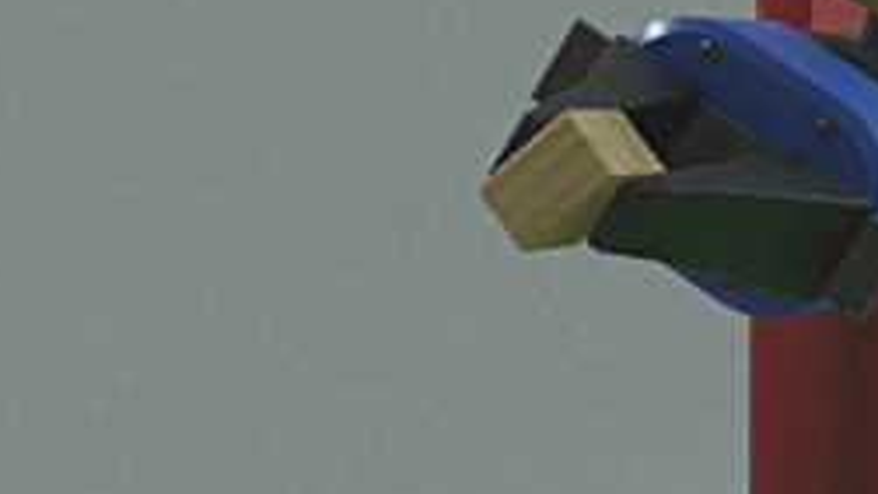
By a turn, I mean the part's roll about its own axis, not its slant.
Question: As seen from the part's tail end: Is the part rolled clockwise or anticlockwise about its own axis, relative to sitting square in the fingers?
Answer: anticlockwise
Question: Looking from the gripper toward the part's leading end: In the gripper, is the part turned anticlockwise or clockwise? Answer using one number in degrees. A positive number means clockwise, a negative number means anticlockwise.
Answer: -19
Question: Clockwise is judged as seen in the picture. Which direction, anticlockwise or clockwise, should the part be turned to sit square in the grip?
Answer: anticlockwise
